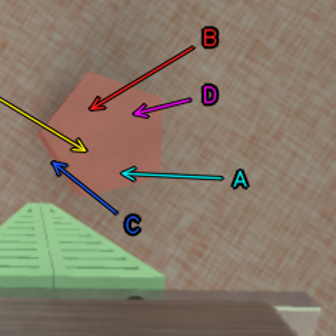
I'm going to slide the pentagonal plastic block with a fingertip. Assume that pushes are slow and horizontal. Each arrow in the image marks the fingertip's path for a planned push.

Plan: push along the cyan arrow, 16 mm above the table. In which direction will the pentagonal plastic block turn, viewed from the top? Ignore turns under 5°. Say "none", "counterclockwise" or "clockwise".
clockwise
